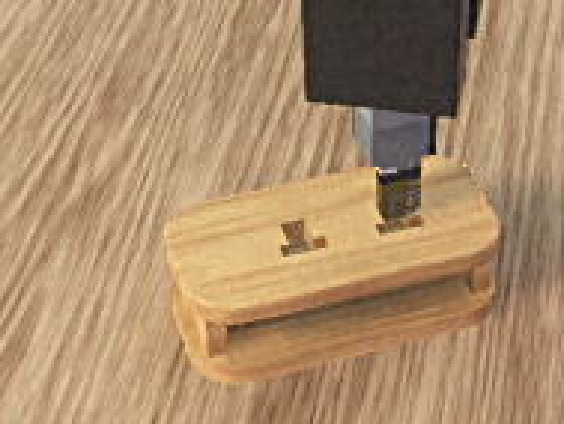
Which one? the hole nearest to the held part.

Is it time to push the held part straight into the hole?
Yes. It's lined up and straight, so slide it straight in.
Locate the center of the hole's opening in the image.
(394, 215)
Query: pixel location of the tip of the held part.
(392, 209)
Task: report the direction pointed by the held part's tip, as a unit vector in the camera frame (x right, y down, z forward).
[-0.03, 0.72, 0.69]
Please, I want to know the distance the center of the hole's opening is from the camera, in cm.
25.1 cm
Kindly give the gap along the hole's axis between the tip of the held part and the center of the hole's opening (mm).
1 mm
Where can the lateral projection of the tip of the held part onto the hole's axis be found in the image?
(394, 209)
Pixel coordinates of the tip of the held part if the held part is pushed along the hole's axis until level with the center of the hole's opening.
(392, 215)
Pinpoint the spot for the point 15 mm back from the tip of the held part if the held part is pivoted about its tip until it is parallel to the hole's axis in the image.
(394, 132)
